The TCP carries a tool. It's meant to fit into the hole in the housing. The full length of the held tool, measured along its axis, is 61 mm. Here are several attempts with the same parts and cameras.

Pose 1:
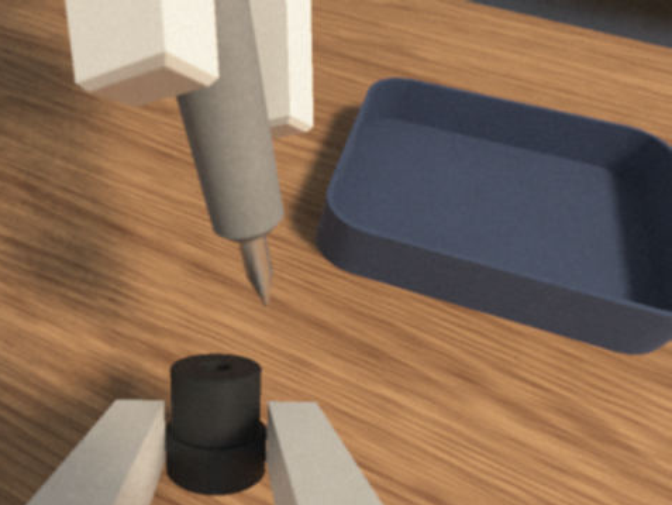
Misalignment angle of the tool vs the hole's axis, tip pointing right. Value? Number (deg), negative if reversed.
13
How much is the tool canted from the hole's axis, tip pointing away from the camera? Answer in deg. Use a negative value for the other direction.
27
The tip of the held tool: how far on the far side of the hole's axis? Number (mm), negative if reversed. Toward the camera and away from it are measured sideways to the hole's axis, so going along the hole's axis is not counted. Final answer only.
5.6
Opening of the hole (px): (215, 365)

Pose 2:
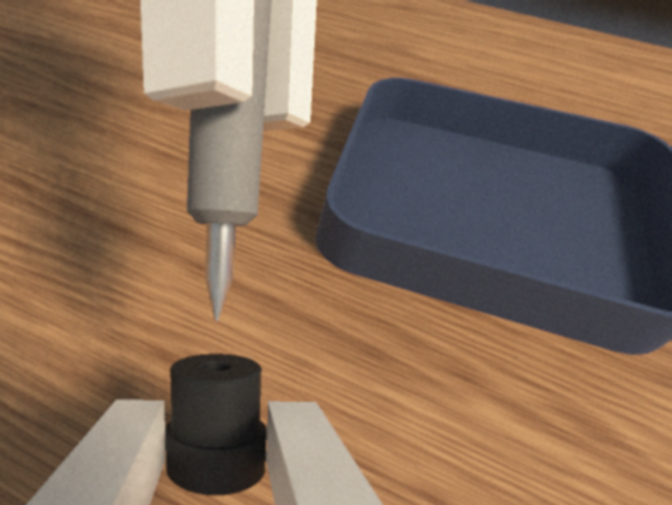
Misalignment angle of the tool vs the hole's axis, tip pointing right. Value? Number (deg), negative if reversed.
-3
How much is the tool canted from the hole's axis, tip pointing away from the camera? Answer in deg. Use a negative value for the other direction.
-4
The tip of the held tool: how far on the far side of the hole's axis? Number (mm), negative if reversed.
-2.9
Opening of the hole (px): (215, 365)

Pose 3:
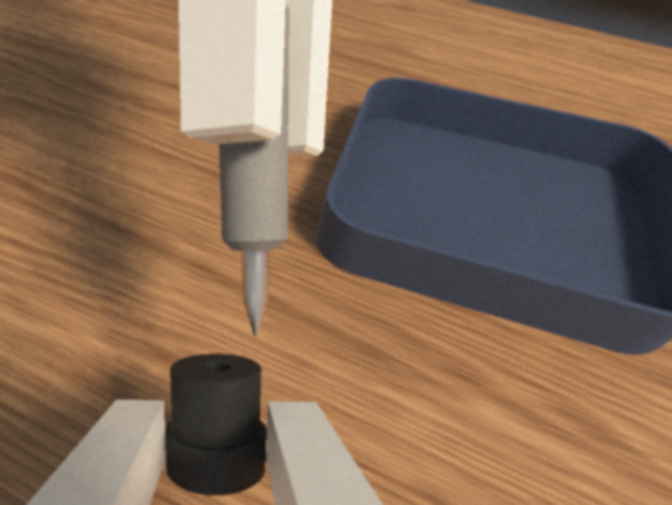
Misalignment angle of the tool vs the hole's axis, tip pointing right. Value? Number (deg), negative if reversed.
2
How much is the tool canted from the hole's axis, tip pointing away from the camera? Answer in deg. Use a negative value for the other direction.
1
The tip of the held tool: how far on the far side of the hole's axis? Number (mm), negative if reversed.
5.0
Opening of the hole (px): (215, 365)

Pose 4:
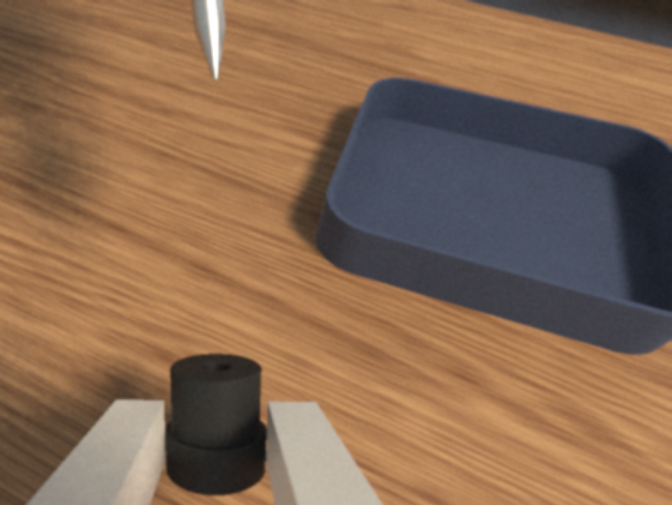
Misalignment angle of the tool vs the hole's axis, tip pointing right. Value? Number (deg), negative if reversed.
7
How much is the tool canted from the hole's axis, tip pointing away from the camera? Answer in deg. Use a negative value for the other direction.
-6
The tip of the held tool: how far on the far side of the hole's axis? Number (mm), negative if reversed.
-0.1
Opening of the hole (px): (215, 365)

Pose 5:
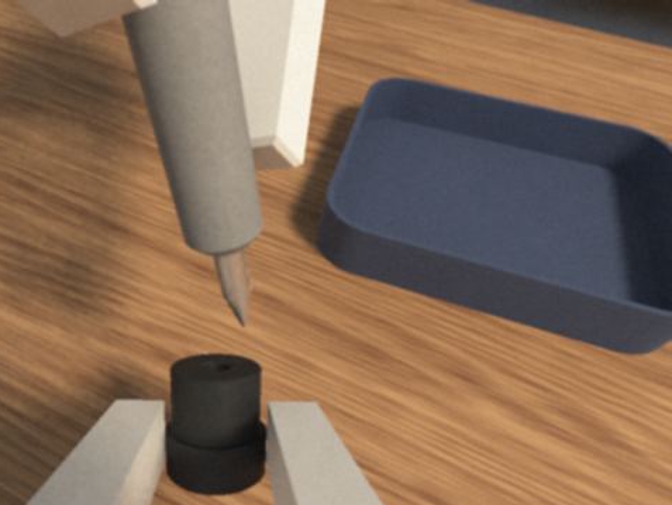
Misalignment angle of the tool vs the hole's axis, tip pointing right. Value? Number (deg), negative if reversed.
11
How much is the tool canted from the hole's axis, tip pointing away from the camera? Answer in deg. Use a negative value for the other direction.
25
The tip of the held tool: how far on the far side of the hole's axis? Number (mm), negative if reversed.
-4.1
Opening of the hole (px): (215, 365)

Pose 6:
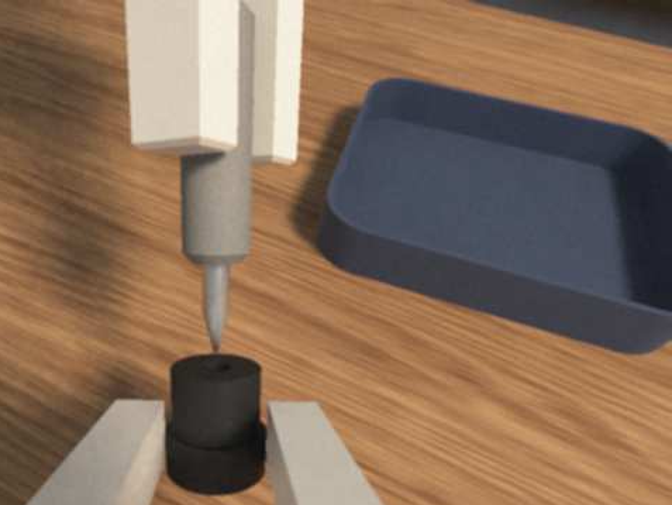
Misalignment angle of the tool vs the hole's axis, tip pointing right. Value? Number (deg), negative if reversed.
0
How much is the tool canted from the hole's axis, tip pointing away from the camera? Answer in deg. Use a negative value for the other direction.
0
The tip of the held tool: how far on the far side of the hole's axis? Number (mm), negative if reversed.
0.0
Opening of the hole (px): (215, 365)

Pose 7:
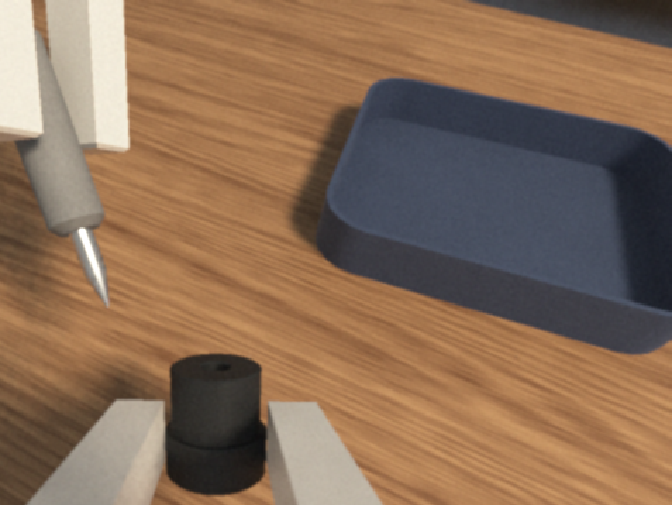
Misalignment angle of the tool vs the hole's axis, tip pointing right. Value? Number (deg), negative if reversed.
17
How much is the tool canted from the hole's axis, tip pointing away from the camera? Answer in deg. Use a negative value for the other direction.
-8
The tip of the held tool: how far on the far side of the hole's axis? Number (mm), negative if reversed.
20.1
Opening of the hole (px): (215, 365)

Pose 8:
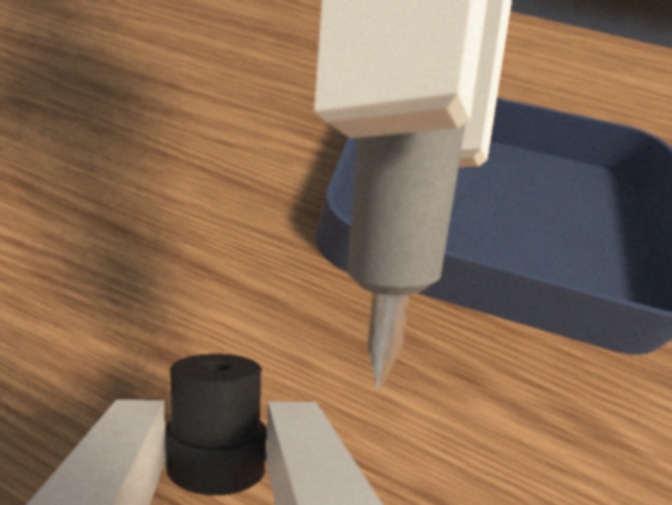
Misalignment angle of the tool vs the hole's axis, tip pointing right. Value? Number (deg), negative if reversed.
1
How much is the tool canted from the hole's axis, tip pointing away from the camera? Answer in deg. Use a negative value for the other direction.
10
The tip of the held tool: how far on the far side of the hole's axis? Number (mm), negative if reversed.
-12.8
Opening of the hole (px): (215, 365)
